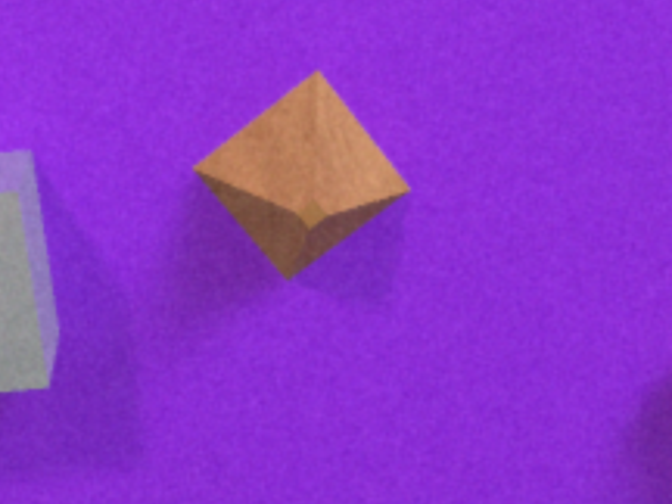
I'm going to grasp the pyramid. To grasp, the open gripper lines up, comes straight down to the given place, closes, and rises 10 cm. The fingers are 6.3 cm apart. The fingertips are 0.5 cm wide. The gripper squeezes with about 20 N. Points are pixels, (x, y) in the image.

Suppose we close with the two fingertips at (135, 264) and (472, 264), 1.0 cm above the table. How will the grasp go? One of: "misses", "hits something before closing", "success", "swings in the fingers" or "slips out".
slips out
